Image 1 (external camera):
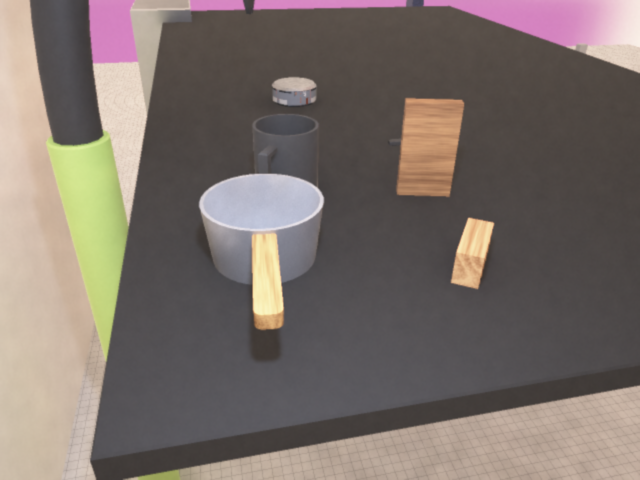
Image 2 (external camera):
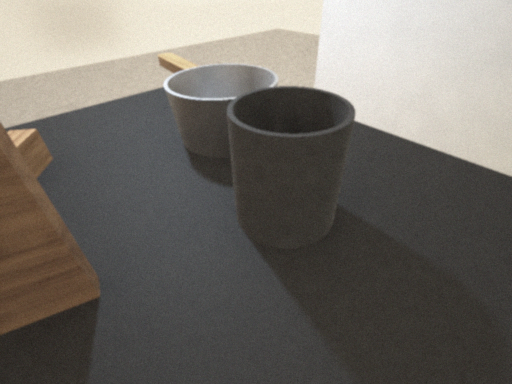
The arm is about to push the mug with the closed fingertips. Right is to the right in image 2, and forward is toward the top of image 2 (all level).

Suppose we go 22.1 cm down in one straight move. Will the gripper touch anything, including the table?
Yes
